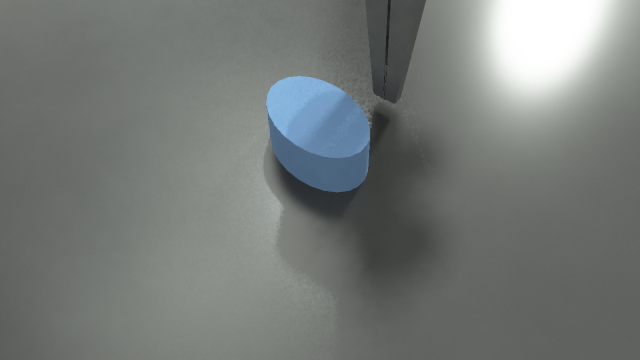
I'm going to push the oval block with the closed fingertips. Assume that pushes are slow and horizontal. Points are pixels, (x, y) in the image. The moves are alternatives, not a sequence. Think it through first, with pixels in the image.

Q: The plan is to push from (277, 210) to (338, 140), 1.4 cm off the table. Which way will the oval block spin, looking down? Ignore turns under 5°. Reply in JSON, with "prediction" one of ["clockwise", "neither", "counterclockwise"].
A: Center of mass: (317, 133)
Looking along the push, its line passes 1.3 cm right of the center of mass.
Pushing on the right turns it counterclockwise.
Answer: {"prediction": "counterclockwise"}

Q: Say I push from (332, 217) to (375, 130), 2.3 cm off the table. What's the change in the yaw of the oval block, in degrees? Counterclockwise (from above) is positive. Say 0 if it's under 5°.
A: Center of mass: (317, 133)
Looking along the push, its line passes 3.3 cm right of the center of mass.
Pushing on the right turns it counterclockwise.
Answer: 38

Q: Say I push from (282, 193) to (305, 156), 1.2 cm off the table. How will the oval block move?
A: Center of mass: (317, 133)
The line of the push goes through the center of mass.
That leaves almost no lever to turn it.
Answer: It slides along with almost no turn.

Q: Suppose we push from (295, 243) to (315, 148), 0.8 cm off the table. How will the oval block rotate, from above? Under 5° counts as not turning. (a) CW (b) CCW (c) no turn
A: Center of mass: (317, 133)
Looking along the push, its line passes 0.1 cm left of the center of mass.
That leaves almost no lever to turn it.
Answer: c

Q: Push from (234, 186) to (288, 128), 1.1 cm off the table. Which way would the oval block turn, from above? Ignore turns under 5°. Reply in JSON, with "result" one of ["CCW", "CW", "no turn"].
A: Center of mass: (317, 133)
Looking along the push, its line passes 2.0 cm left of the center of mass.
Pushing on the left turns it clockwise.
Answer: {"result": "CW"}

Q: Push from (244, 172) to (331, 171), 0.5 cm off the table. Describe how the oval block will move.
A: Center of mass: (317, 133)
Looking along the push, its line passes 2.1 cm right of the center of mass.
Pushing on the right turns it counterclockwise.
Answer: It slides, and turns counterclockwise by about 35° (seen from above).
